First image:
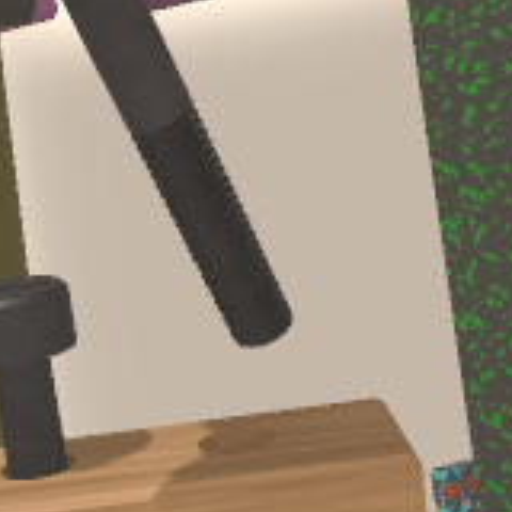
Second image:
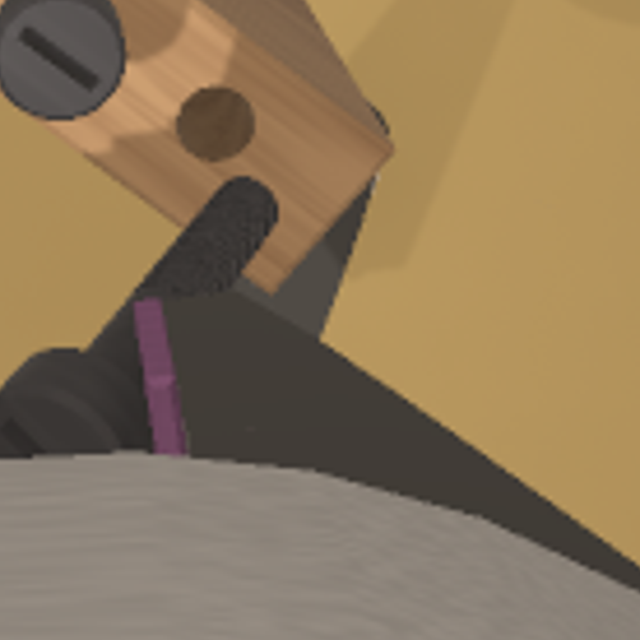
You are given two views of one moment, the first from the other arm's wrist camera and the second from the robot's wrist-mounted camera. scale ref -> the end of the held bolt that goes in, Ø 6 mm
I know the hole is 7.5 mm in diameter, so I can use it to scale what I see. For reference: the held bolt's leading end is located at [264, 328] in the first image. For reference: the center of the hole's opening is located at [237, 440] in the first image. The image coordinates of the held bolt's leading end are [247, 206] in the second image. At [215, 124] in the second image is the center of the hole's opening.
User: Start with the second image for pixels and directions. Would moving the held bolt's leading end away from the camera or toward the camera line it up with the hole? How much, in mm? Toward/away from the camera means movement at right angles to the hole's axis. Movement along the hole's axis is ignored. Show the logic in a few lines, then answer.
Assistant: The second image: leading end at [247, 206], hole at [215, 124]
The first image: leading end at [264, 328], hole at [237, 440]
Let g be the gap along the axis, d the offset away from the second image's camera, and s the offset to the right in the second image
s ≈ 0.3 mm
In the second image it looks 7.7 mm out along the axis: 0.34 g + 0.94 d = 7.7
In the first image it looks 9.8 mm out along the axis: 0.95 g - 0.17 d + 0.27 s = 9.8
Solving: g = 11.0 mm, d = 4.2 mm
So: Toward, 4.2 mm
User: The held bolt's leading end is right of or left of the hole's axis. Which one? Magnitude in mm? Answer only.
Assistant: Right, 0.3 mm
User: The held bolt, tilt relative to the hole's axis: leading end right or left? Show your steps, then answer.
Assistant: Leading end at [247, 206]
30 mm back along its center line: [124, 364]
If it were straight, that would be at [301, 361]
The difference has a component of 169.2 px left
At about 13.64 px/mm, that's 169.2 / 13.64 = 12.4 mm
Its back end leans asin(12.4 / 30) = 24° that way, so its leading end points right
So: Right
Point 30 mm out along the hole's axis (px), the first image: [196, 122]
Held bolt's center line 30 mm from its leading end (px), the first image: [121, 37]
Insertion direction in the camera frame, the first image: [0.15, 0.95, 0.27]
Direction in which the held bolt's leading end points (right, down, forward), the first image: [0.43, 0.74, 0.52]
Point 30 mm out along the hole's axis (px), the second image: [258, 250]
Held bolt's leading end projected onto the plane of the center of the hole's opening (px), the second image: [232, 162]
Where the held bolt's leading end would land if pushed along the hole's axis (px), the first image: [277, 441]
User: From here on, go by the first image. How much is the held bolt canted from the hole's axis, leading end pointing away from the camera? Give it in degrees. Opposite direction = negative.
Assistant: 19
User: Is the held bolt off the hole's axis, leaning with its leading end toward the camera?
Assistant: No
